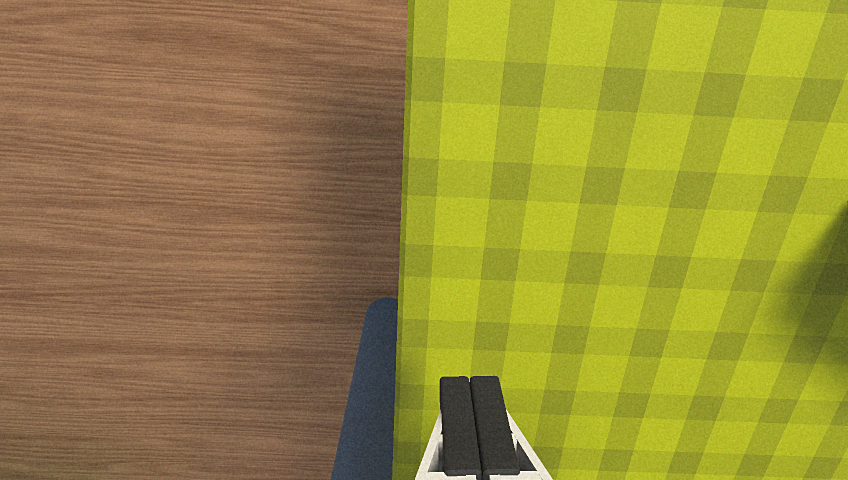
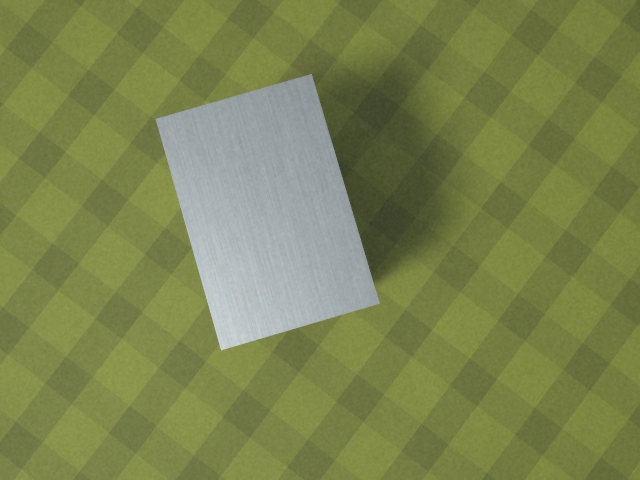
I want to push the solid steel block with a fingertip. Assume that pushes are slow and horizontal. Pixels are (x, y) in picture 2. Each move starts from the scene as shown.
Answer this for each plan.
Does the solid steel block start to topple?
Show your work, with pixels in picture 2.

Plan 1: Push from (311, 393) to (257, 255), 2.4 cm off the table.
Center of mass: (275, 220)
The push is 2.4 cm up, and the edge of the base is 3.2 cm past the center of mass.
Tipping takes table friction over about 1.3, and most tables have less.
Answer: No

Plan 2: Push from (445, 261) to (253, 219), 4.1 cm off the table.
Center of mass: (275, 220)
The push is 4.1 cm up, and the edge of the base is 2.6 cm past the center of mass.
Tipping takes table friction over about 0.6, and most tables have less.
Answer: No
